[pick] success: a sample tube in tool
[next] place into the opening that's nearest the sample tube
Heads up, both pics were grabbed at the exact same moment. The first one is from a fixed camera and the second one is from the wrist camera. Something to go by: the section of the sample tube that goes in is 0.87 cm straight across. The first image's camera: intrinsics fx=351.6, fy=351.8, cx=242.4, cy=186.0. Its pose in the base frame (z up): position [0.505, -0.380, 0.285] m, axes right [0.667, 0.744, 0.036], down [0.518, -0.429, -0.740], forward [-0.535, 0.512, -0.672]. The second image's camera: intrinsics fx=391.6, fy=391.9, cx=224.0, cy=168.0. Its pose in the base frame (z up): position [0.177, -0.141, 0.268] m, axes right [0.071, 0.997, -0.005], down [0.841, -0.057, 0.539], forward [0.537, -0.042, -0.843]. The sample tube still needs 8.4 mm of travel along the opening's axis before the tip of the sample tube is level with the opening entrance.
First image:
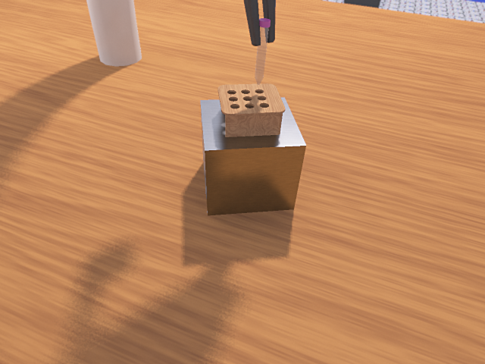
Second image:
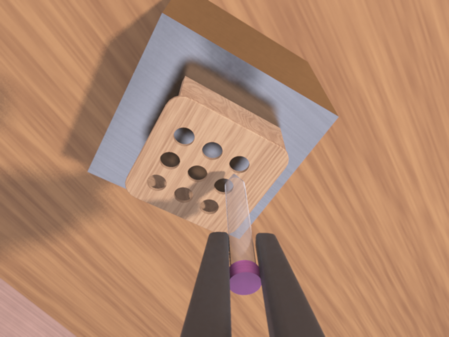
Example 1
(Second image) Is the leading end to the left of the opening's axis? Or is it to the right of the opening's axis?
left
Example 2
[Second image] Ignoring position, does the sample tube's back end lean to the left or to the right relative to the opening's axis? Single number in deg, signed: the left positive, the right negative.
-2
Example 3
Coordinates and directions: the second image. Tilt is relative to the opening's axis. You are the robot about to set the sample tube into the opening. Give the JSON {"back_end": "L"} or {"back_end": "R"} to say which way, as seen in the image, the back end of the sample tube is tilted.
{"back_end": "R"}
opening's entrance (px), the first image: (259, 91)
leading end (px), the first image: (258, 84)
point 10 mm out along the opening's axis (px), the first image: (260, 82)
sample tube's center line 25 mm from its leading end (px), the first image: (260, 59)
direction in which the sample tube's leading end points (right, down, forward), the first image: [-0.06, 0.76, 0.65]
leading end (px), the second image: (233, 176)
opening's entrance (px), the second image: (239, 164)
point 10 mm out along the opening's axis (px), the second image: (239, 176)
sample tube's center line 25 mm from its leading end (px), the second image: (237, 211)
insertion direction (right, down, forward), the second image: [0.00, -0.54, 0.84]
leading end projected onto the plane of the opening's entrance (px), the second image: (233, 165)
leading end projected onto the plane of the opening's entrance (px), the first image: (257, 92)
